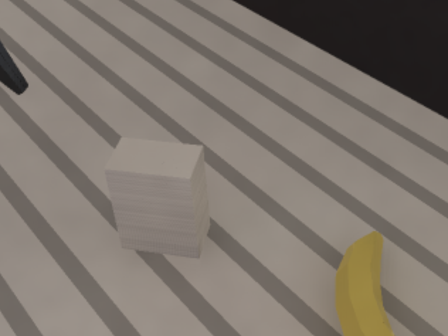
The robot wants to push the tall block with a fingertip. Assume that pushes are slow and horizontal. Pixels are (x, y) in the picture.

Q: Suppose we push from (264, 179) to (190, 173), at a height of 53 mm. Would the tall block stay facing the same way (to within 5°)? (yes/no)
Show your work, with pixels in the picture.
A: In the picture, it goes mostly left.
The center of mass is at (160, 198). Projected to the push's height, it's at (158, 183).
The push's line passes above the center of mass.
Pushing left, above the center of mass, turns it counterclockwise.
Answer: no
